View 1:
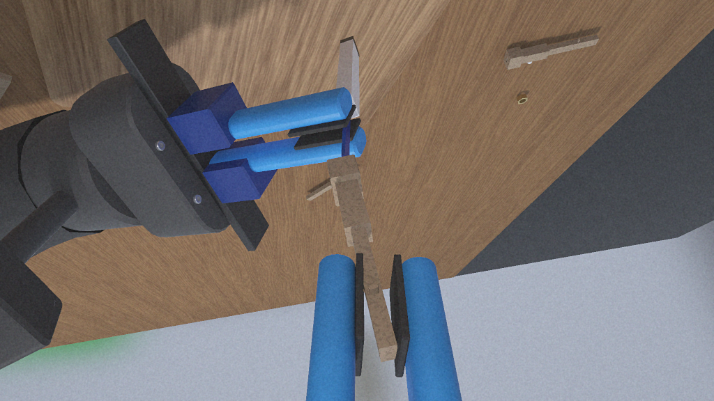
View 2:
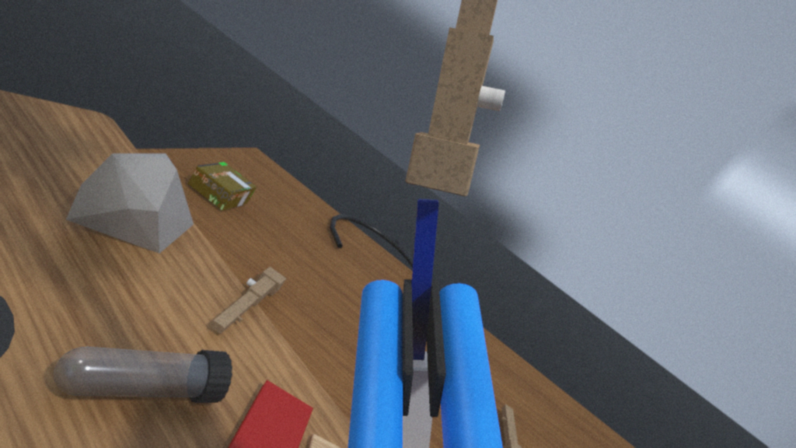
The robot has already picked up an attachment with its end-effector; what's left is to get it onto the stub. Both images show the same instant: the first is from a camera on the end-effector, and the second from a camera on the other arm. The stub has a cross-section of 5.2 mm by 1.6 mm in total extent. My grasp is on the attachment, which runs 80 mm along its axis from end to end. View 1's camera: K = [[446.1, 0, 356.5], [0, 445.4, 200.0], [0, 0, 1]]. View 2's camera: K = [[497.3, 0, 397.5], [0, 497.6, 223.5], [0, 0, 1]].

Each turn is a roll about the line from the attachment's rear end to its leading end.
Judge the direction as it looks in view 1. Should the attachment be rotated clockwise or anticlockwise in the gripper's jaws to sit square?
Clockwise

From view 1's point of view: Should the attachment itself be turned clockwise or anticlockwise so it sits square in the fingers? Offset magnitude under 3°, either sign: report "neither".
Clockwise
